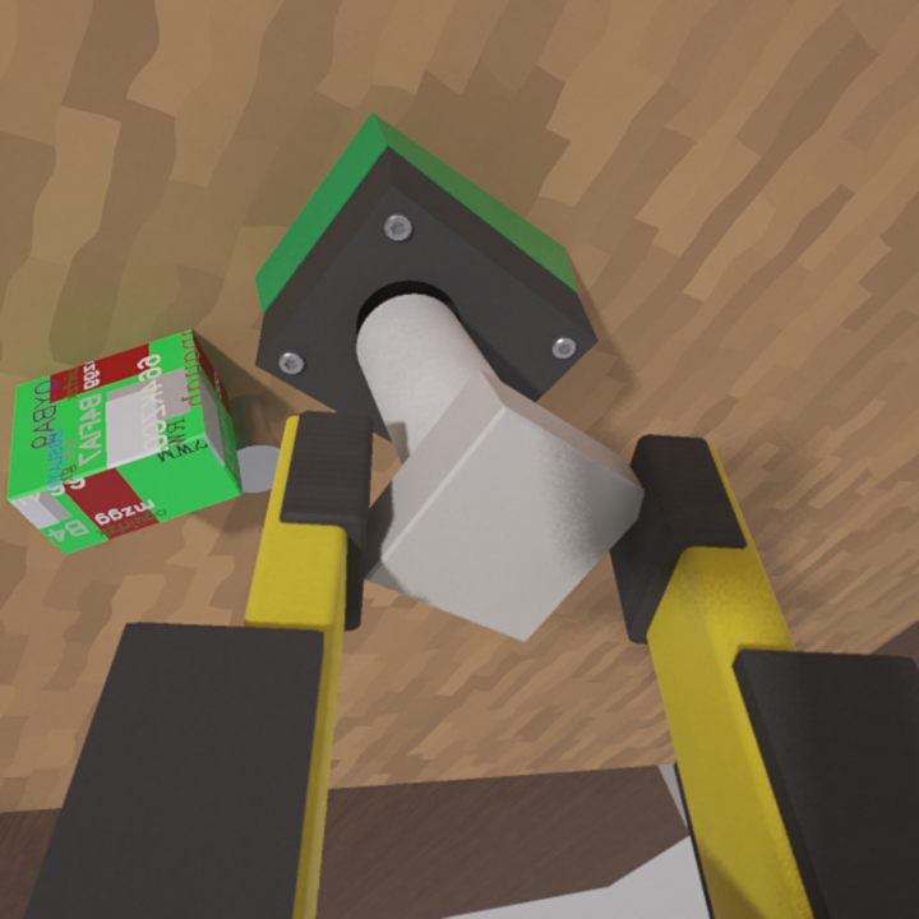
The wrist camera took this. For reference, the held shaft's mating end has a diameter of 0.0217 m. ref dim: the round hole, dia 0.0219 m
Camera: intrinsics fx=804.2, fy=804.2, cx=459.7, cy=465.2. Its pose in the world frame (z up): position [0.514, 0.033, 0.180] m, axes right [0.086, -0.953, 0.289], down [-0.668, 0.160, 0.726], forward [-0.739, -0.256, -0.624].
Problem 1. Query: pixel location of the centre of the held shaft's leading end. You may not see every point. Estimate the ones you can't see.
(407, 340)

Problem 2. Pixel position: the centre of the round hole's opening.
(408, 328)

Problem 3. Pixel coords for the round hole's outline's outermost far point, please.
(413, 372)

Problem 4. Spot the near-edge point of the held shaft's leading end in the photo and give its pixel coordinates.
(402, 301)

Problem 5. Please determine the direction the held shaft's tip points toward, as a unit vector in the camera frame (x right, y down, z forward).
[-0.28, -0.54, 0.79]

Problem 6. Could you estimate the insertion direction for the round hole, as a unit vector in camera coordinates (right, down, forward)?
[-0.10, -0.64, 0.76]

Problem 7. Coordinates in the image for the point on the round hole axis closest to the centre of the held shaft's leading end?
(409, 337)

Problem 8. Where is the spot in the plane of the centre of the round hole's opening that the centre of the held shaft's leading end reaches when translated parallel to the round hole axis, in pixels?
(406, 331)

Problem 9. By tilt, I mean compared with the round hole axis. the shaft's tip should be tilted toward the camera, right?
yes

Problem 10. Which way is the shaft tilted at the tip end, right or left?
Left

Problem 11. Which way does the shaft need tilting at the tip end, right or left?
Right

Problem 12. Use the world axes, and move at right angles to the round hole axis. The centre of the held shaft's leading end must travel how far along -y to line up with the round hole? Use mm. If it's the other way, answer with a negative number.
0.5

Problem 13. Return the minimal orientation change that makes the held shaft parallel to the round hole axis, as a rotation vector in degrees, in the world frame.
[-10, -6, 3]

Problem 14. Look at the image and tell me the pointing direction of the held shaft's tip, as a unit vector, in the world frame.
[-0.25, -0.02, -0.97]

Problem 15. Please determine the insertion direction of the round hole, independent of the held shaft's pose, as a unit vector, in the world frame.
[-0.15, -0.20, -0.97]
